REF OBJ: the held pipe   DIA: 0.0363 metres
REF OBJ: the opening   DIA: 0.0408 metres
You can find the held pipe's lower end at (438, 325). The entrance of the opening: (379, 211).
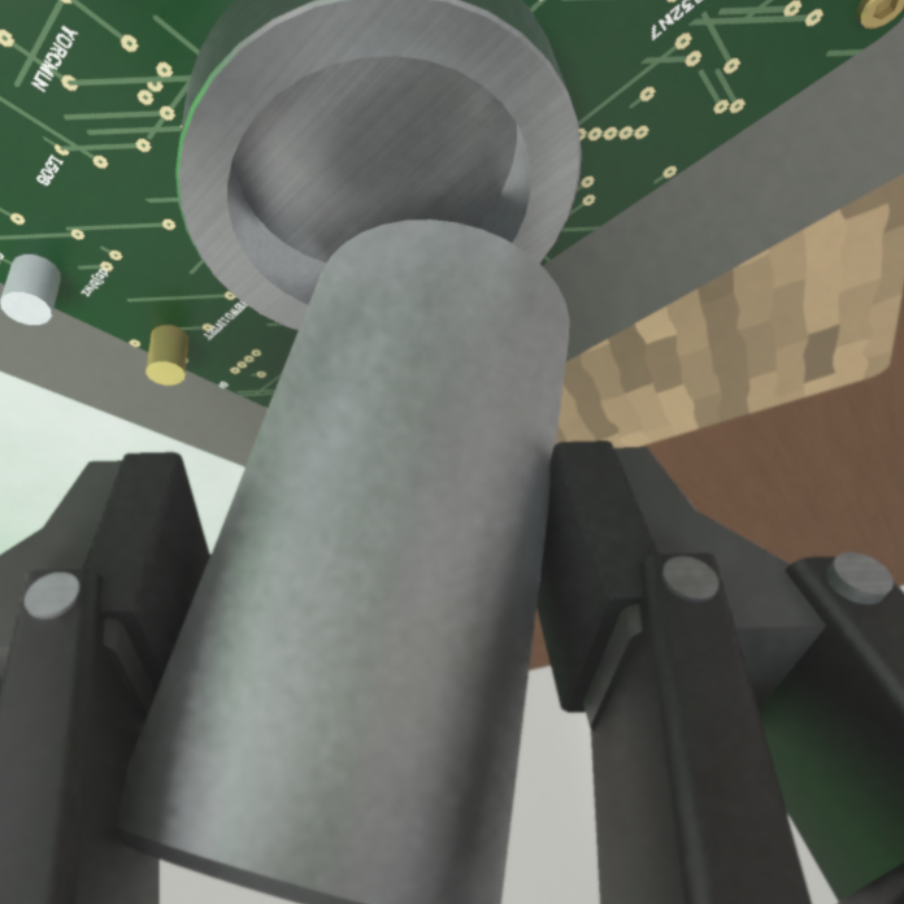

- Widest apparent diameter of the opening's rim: 304 px
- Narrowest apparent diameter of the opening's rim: 257 px
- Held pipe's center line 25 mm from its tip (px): (401, 472)
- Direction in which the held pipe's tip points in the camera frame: [0.24, -0.83, 0.50]
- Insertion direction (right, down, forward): [-0.06, -0.85, 0.52]
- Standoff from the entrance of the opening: 10.4 mm
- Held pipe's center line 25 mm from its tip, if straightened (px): (460, 476)
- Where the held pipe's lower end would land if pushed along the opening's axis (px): (430, 274)

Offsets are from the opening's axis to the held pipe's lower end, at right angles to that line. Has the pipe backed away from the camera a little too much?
Yes

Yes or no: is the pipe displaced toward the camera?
No

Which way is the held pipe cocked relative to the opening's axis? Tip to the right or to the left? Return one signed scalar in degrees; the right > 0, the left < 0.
17

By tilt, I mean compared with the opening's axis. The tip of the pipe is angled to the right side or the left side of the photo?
It is angled to the right side.

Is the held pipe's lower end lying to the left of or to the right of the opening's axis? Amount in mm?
6.1 mm right

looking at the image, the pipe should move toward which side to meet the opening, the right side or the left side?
the left side
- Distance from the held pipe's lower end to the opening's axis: 14.2 mm
